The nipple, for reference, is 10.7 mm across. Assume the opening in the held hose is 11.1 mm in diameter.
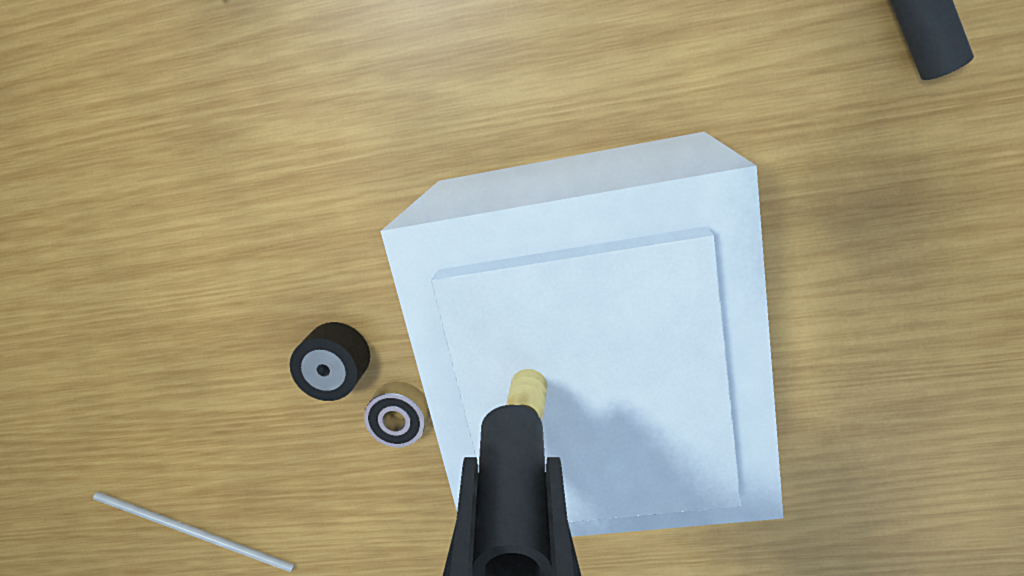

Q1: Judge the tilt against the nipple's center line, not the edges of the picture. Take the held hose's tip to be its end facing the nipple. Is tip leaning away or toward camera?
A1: toward
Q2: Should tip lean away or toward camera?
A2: away
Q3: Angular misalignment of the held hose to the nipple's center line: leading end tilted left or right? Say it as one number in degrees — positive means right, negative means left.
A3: -7
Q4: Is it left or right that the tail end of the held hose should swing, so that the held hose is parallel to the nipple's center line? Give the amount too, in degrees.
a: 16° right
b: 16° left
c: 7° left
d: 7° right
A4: c
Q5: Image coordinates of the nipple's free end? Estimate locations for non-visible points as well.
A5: (523, 418)
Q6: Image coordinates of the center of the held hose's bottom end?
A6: (511, 428)
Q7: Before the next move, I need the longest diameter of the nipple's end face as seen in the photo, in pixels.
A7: 32 px
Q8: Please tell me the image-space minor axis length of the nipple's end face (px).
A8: 27 px
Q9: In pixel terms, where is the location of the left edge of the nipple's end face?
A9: (507, 415)
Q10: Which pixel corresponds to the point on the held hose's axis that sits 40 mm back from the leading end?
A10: (511, 564)
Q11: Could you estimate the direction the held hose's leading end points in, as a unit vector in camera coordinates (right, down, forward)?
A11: [0.00, -0.49, 0.87]
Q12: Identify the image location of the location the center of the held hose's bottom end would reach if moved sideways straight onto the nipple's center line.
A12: (520, 432)
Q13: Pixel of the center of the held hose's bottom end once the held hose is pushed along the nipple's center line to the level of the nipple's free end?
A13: (514, 413)
